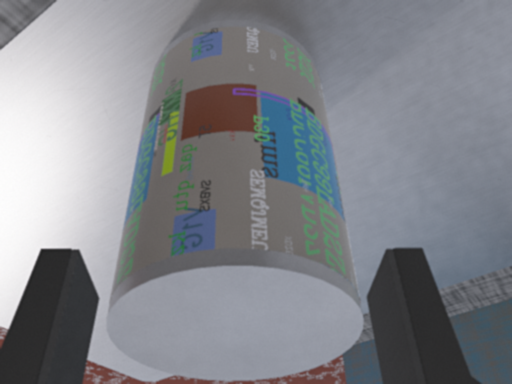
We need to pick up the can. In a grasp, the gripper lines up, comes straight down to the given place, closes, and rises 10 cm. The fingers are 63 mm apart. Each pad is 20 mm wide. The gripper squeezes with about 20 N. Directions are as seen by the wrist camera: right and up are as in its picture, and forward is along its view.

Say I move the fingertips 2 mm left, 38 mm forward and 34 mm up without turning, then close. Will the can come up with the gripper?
No.
